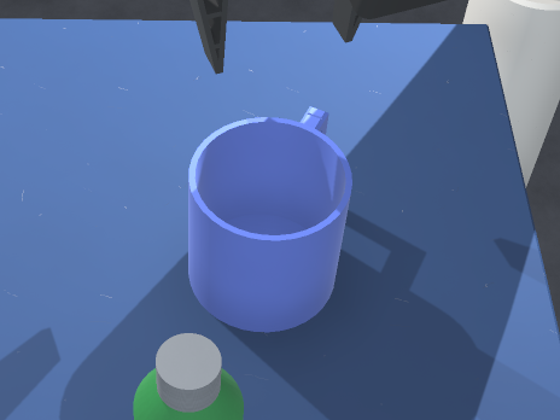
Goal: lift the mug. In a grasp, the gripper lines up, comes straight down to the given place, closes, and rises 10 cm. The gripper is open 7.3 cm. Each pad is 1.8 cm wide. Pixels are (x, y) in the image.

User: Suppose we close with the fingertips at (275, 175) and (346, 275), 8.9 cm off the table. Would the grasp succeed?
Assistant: No
